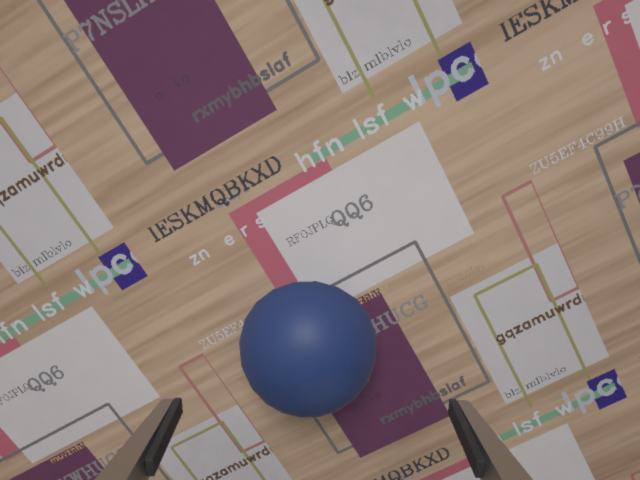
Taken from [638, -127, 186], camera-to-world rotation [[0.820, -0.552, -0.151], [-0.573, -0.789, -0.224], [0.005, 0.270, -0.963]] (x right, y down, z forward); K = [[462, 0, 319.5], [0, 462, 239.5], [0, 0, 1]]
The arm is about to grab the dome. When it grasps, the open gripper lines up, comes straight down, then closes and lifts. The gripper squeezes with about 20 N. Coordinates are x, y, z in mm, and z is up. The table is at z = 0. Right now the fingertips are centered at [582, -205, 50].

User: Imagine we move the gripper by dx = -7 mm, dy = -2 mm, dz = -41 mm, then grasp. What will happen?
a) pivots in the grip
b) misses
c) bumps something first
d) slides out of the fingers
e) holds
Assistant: e

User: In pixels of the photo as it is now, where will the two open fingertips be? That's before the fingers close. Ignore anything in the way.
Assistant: [199, 356] and [410, 357]

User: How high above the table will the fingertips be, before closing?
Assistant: 9 mm
